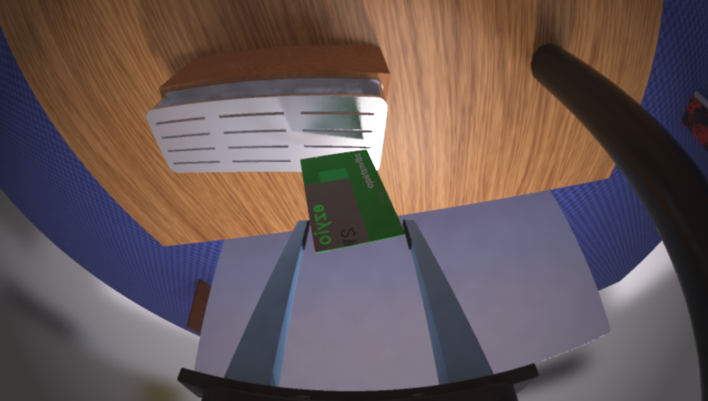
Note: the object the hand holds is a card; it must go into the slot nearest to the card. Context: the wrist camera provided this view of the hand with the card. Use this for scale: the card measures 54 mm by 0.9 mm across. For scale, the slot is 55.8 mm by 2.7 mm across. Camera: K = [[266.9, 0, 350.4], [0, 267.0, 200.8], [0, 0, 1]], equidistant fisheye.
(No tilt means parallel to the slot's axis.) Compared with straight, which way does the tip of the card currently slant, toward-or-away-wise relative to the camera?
Away from the camera
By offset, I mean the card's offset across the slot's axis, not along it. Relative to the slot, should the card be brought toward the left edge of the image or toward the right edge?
It should be brought toward the right edge.
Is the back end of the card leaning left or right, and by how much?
Right, 12.9°
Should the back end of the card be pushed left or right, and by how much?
Left, 12.9°
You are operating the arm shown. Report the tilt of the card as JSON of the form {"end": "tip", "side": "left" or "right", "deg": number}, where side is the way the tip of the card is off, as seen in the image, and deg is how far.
{"end": "tip", "side": "left", "deg": 12.9}
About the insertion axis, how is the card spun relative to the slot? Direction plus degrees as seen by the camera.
CCW 2.4°
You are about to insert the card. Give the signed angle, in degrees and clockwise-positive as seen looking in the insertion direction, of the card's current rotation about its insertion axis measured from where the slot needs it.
-2.4°
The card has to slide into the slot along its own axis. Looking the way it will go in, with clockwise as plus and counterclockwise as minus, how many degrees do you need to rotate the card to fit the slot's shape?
+2.4°
